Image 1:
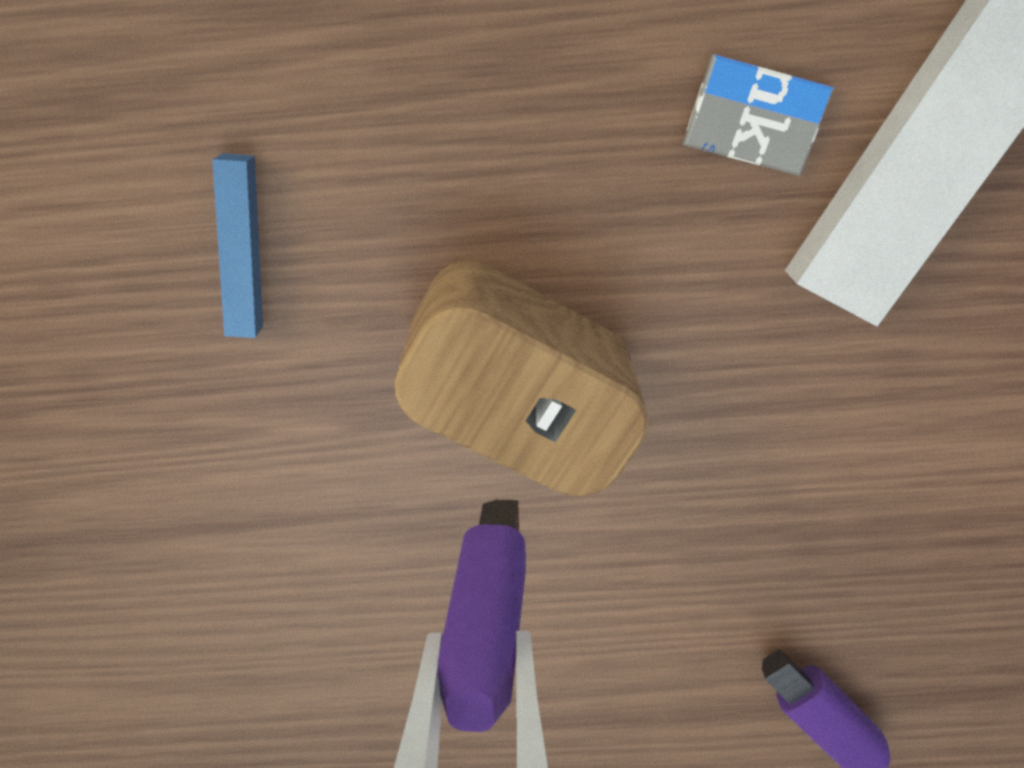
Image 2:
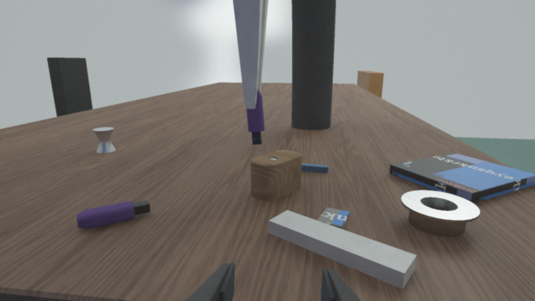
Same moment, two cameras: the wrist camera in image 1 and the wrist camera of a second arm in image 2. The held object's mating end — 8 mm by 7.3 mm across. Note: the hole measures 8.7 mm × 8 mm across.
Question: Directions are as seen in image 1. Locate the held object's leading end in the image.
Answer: [501, 514]

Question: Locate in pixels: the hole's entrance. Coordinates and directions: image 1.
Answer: [549, 417]

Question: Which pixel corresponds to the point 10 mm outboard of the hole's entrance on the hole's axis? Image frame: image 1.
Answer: [551, 440]

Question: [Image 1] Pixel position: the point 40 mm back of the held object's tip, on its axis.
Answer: [477, 665]

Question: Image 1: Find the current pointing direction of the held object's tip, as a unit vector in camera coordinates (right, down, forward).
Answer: [0.09, -0.50, 0.86]

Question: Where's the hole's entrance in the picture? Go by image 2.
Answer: [273, 158]

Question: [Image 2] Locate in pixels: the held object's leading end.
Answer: [257, 144]

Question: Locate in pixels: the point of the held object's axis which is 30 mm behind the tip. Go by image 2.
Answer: [255, 111]

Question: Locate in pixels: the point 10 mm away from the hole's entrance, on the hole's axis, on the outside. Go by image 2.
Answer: [273, 147]

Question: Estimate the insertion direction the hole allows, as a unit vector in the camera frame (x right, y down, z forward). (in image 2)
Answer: [0.00, 0.96, 0.26]

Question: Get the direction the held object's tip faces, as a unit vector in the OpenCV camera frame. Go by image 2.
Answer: [0.08, 0.98, 0.16]

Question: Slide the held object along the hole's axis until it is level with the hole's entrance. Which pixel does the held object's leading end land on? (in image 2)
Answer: [257, 154]

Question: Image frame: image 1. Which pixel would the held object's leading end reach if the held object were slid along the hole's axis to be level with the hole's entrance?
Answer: [501, 489]

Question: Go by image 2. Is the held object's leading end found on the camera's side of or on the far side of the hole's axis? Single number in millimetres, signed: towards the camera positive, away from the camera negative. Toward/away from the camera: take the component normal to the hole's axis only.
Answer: -13.3

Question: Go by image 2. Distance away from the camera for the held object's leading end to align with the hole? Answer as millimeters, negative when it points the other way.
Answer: -13.3

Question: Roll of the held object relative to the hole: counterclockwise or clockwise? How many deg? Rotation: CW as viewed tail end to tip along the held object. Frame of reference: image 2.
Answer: Counterclockwise, 31 degrees

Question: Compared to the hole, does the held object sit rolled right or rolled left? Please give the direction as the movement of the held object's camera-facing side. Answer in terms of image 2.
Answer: Right

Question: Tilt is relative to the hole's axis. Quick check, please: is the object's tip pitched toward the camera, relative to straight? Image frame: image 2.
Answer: Yes

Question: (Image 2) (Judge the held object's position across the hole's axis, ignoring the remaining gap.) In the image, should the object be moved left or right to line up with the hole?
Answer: Right

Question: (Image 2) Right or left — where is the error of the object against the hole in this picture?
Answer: Left

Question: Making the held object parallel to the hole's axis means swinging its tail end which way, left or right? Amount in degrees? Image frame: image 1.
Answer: Right, 5 degrees

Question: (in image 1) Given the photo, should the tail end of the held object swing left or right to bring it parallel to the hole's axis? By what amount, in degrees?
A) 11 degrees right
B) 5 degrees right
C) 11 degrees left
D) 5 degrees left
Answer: B

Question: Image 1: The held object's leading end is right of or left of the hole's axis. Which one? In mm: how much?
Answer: Left, 10.3 mm
